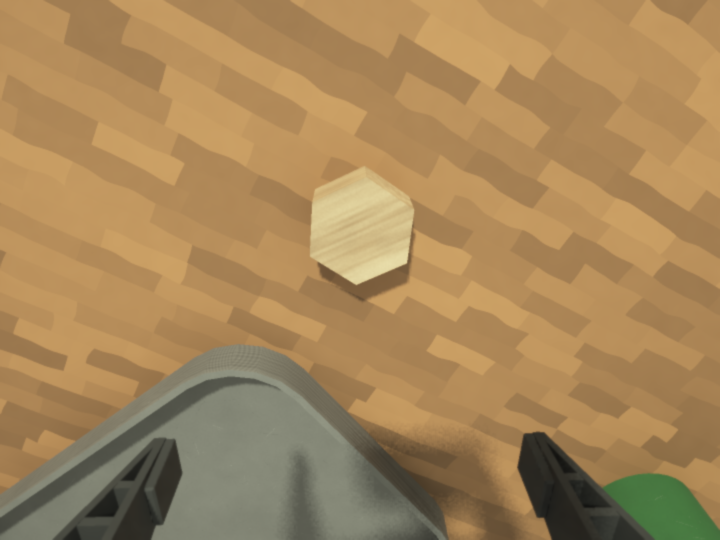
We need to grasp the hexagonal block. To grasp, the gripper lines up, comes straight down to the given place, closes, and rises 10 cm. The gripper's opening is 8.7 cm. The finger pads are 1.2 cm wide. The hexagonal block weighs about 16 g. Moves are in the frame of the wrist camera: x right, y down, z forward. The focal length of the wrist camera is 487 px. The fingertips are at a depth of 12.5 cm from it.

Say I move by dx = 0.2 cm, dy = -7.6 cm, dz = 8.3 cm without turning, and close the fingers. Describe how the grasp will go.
It's held firmly, and lifts cleanly.

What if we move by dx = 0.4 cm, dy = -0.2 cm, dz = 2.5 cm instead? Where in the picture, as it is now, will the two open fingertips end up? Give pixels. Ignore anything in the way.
(223, 416) and (505, 412)

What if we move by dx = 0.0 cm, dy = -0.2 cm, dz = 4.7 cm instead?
(229, 398) and (476, 395)
